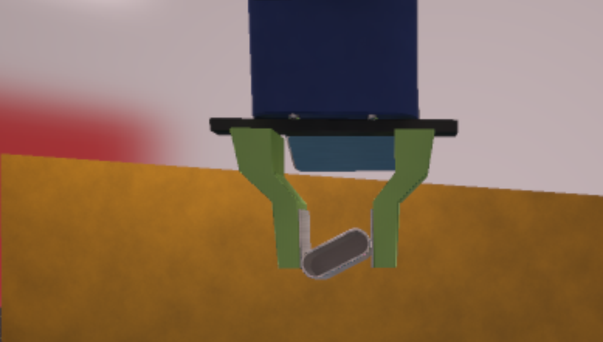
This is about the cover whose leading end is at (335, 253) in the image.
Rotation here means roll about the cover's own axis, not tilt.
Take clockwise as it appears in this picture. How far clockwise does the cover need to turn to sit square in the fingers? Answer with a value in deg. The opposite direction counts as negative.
27.1
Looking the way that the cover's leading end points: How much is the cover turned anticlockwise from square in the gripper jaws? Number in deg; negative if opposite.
-27.1
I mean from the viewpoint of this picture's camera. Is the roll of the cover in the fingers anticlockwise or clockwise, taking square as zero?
Anticlockwise
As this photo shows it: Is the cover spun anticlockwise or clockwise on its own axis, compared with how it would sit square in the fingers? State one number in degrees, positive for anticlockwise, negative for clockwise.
27.1
